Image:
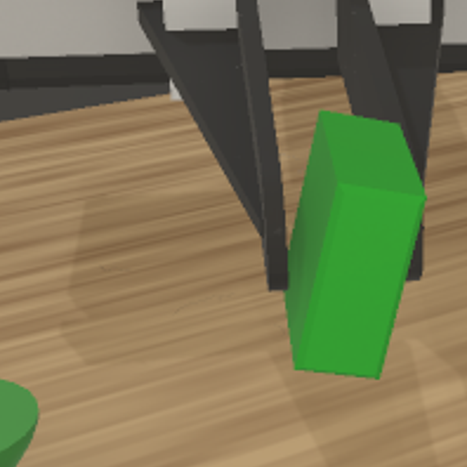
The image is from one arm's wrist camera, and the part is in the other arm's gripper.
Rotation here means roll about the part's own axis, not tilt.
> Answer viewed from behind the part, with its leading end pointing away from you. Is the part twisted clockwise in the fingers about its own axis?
no
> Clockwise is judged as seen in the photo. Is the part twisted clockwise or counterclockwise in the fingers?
clockwise
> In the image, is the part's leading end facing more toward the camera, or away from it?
toward
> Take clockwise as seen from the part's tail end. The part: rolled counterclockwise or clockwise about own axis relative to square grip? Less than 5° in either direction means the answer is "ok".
counterclockwise
